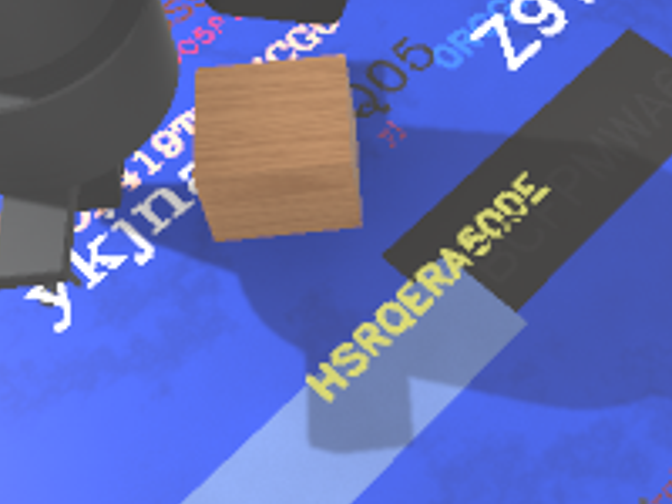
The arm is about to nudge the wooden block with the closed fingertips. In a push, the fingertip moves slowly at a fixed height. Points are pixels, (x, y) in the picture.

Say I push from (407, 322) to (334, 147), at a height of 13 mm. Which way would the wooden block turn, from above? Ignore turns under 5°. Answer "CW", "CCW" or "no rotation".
CCW
